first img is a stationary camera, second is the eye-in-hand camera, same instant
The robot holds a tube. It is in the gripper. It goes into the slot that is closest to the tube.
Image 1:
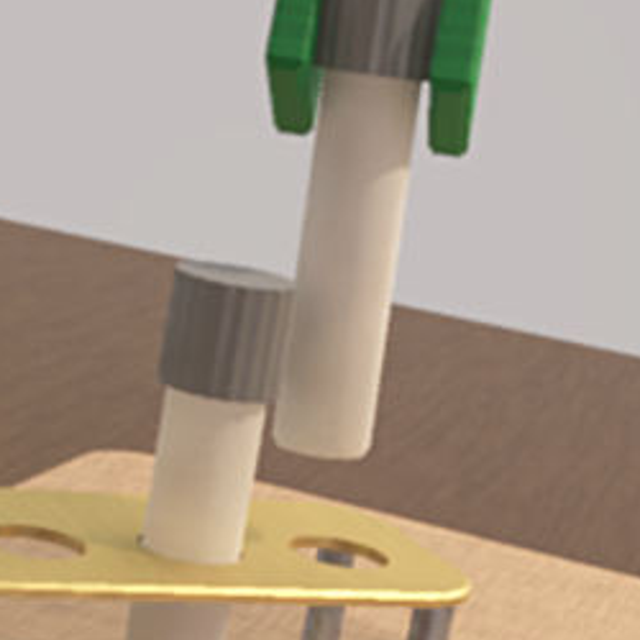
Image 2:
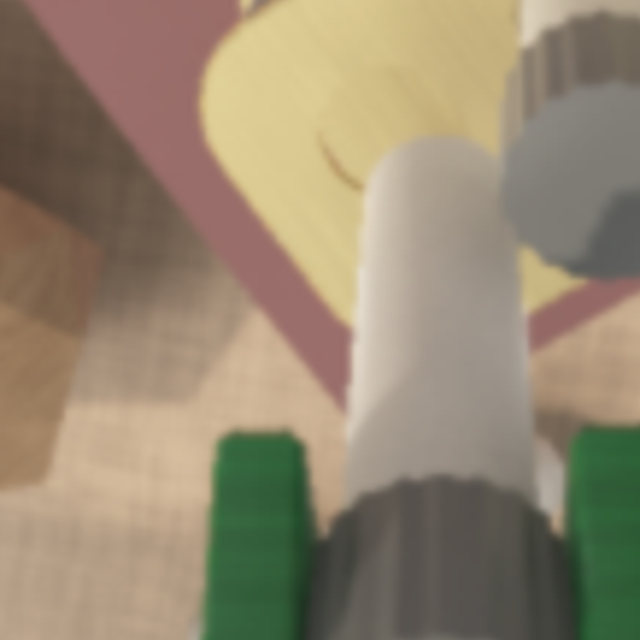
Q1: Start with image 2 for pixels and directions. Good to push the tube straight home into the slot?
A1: Not yet. Tilt the tube's rear end 3° to the left and 2° toward the viewer, pivoting on its tip. Move the tube 4.5 mm to the left and 0.6 mm away from the viewer. Then slide it straight in.
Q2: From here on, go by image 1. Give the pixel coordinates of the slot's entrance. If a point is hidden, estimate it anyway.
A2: (338, 552)
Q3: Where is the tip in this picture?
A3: (319, 448)
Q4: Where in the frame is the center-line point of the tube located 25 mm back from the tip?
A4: (348, 245)
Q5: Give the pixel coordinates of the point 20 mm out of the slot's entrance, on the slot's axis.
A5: (367, 393)
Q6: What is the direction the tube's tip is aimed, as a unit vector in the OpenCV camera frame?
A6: [-0.14, 0.99, 0.10]
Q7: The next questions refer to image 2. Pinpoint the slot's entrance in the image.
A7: (392, 133)
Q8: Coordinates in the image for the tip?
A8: (439, 195)
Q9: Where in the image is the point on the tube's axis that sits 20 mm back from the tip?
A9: (440, 333)
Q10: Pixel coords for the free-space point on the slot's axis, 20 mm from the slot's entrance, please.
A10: (375, 241)
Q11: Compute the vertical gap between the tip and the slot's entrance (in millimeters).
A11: 12.2
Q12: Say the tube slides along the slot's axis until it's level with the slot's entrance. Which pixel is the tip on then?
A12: (445, 132)
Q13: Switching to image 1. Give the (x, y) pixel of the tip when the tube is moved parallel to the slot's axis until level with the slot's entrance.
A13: (302, 544)
